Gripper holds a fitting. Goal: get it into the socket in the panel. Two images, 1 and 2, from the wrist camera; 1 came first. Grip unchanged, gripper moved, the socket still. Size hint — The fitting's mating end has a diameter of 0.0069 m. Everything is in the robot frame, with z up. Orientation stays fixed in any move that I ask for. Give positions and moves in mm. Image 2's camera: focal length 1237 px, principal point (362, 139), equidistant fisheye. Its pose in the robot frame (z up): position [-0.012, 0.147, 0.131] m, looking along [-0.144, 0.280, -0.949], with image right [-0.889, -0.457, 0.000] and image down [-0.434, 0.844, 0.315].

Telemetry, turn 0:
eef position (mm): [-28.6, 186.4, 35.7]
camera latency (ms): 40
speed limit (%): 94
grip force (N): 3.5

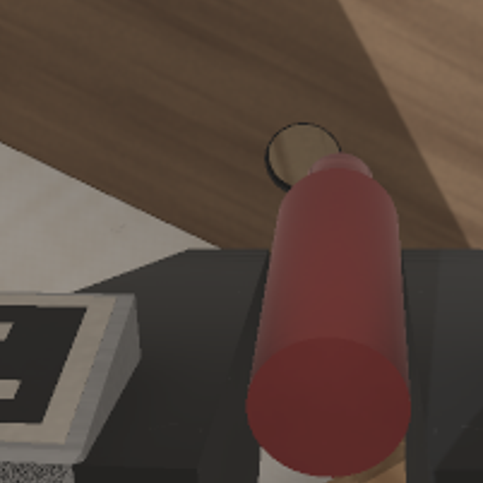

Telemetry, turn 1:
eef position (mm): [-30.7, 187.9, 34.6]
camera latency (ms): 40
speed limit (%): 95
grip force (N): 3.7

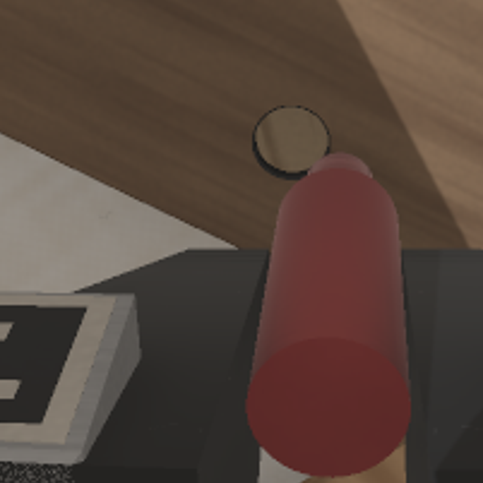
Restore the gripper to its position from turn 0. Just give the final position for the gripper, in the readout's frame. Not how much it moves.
[-28.6, 186.4, 35.7]
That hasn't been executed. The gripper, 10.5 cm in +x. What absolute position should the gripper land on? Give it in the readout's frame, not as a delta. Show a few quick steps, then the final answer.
Now at [-30.7, 187.9, 34.6]
Move by [105.0, 0.0, 0.0]
x: -30.7 + 105.0 = 74.3
y: 187.9 + 0.0 = 187.9
z: 34.6 + 0.0 = 34.6
So: [74.3, 187.9, 34.6]
